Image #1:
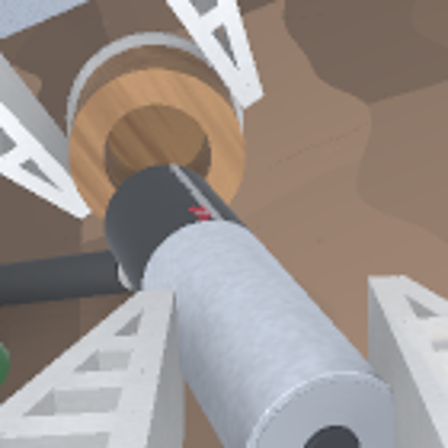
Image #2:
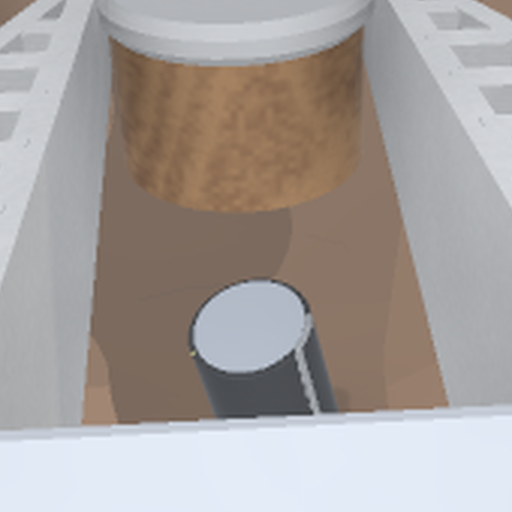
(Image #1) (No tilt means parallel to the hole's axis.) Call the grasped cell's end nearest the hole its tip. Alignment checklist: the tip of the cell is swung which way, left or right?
left
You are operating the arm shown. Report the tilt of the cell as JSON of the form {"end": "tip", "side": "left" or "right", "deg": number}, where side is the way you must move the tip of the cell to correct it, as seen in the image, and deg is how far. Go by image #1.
{"end": "tip", "side": "right", "deg": 14.0}
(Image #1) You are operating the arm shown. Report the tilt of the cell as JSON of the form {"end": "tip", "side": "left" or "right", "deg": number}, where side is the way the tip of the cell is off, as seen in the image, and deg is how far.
{"end": "tip", "side": "left", "deg": 14.0}
